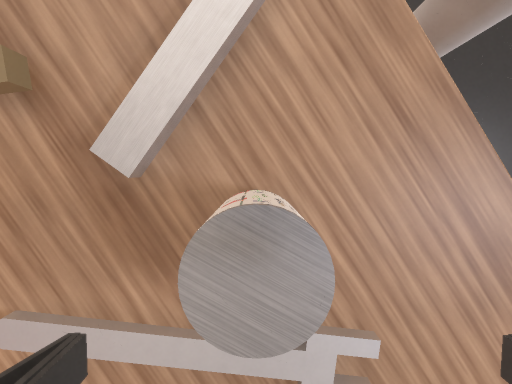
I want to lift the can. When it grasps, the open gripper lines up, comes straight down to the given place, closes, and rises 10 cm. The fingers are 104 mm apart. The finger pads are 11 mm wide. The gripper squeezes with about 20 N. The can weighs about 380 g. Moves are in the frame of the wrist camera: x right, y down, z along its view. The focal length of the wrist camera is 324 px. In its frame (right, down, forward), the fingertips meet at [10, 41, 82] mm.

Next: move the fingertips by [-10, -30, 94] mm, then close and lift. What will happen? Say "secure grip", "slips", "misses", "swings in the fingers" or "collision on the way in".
slips

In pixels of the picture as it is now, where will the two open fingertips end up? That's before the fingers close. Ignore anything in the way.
[159, 212] and [351, 213]
